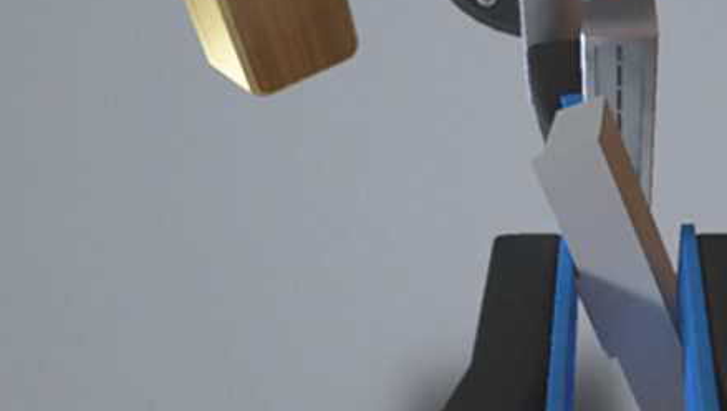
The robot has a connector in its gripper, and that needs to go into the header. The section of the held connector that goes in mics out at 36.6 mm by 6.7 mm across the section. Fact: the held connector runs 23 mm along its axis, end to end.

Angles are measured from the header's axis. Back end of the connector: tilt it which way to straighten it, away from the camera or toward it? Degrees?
Away from the camera, 20°
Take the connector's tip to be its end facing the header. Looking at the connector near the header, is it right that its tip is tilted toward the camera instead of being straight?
No
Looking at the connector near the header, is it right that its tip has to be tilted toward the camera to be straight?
Yes
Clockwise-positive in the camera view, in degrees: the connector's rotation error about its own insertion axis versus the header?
-21°
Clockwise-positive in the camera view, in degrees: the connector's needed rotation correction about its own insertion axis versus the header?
21°
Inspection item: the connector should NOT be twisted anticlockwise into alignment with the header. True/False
True
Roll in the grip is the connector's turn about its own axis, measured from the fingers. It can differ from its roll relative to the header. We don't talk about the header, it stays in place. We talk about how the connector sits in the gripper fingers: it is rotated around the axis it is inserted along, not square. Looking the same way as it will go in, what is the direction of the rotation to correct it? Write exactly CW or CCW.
CW
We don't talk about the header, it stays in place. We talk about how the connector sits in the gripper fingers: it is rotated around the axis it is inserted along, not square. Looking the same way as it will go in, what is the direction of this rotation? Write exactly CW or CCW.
CCW
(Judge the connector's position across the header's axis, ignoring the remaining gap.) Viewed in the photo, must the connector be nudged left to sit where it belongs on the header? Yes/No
Yes
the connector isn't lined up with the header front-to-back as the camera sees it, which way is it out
back, away from the camera
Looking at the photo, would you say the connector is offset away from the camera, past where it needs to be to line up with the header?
Yes
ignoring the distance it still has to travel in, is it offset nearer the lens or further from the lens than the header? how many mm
further from the lens, 1.9 mm
